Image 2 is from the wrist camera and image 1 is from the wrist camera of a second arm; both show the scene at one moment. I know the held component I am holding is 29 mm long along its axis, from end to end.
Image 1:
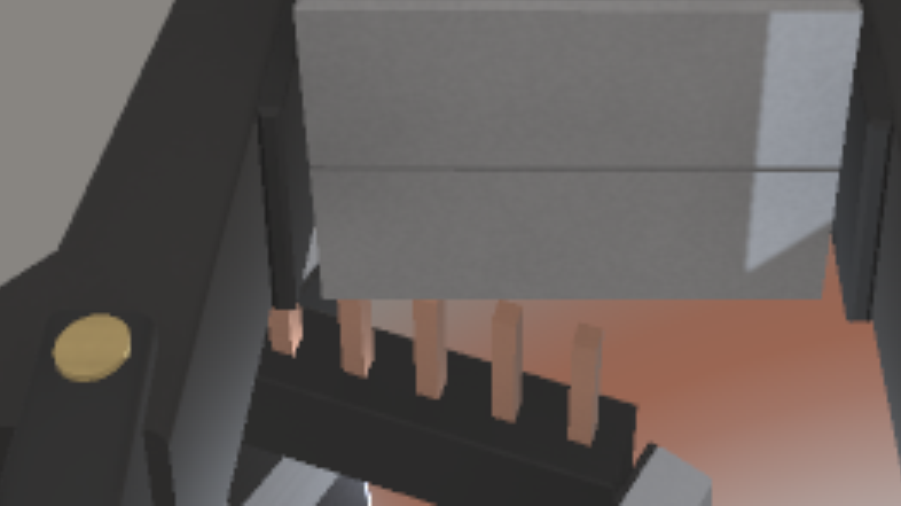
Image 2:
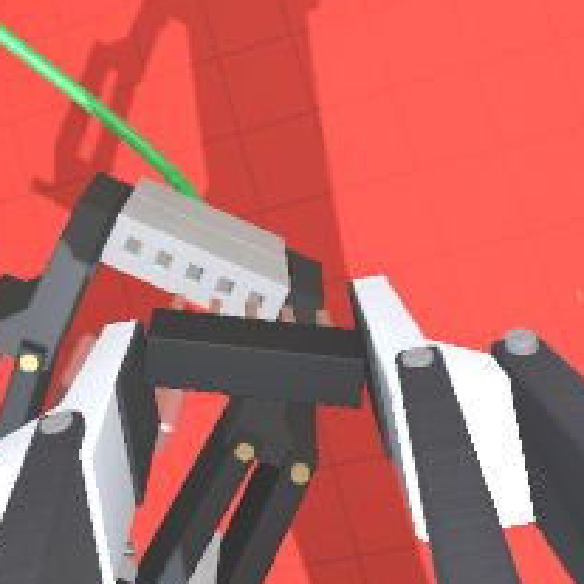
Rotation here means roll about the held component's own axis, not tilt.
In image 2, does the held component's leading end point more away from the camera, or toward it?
away

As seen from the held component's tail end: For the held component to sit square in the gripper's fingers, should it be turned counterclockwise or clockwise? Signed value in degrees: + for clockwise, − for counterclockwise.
-17.1

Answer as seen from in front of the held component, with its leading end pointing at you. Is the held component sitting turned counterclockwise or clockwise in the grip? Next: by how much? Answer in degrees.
counterclockwise, 17.1°

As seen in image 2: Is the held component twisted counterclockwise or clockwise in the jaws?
clockwise
